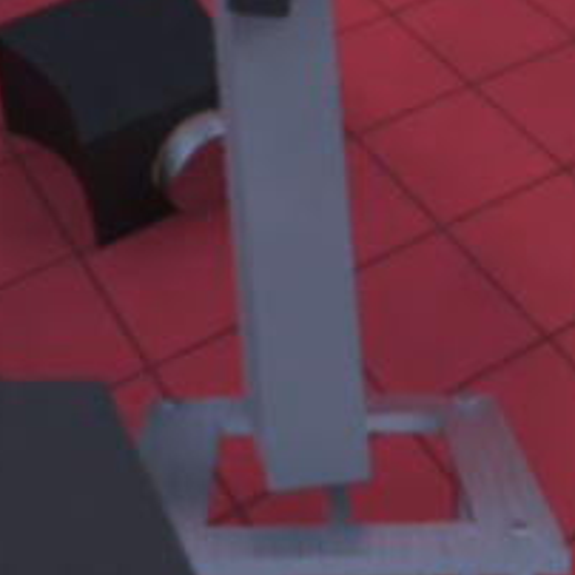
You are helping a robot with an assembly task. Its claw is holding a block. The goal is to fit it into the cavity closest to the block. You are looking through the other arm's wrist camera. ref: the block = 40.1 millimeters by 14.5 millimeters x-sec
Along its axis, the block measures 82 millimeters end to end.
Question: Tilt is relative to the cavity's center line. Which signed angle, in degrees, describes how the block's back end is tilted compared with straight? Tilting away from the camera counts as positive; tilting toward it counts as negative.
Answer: +3.1°

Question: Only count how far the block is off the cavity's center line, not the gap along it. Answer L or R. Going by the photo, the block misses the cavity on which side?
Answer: R

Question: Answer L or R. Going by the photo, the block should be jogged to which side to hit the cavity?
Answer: L

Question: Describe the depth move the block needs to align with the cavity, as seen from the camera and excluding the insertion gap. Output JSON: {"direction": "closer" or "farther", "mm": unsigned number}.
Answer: {"direction": "closer", "mm": 3.5}

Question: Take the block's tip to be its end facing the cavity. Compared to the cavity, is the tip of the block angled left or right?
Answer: Right.

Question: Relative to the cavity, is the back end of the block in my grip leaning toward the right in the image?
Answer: No

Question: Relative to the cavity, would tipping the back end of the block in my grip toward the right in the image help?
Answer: Yes
